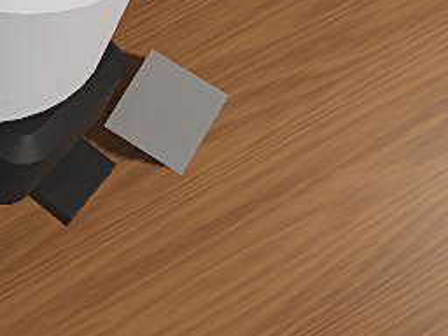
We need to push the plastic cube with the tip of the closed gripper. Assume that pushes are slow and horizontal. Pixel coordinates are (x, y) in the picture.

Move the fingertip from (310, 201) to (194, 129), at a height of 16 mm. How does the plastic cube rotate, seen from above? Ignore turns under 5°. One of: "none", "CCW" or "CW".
none
